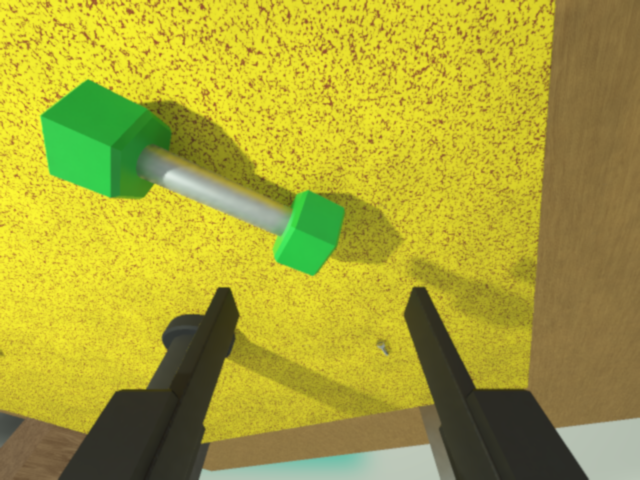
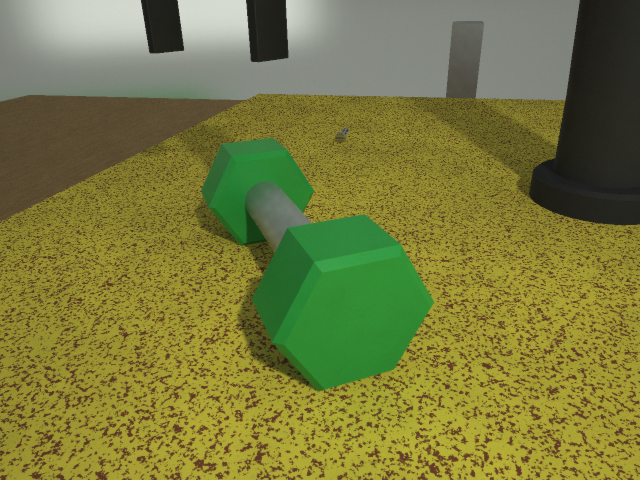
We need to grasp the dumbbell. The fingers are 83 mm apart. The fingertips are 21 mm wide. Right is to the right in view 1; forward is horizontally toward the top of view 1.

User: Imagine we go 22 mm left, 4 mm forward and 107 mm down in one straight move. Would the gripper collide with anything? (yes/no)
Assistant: yes
